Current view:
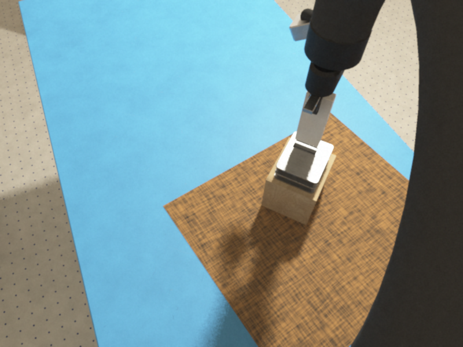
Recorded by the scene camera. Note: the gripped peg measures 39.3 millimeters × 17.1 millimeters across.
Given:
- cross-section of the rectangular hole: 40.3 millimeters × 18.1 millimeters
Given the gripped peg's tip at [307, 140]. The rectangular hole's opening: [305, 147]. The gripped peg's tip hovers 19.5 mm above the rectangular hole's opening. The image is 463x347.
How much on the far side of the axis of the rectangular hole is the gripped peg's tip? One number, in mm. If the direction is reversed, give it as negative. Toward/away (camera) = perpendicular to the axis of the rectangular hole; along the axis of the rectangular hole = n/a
0
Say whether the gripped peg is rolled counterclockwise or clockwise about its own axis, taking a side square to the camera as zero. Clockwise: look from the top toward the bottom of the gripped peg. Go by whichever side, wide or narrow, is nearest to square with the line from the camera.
clockwise
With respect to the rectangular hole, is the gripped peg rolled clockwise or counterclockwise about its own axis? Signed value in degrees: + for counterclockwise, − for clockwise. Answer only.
0
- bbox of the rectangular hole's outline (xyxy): [292, 139, 318, 155]
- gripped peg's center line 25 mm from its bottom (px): [310, 130]
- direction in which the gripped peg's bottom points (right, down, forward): [-0.01, 0.56, 0.83]
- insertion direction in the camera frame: [-0.01, 0.56, 0.83]
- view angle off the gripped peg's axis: 42°
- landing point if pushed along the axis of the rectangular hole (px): [305, 147]
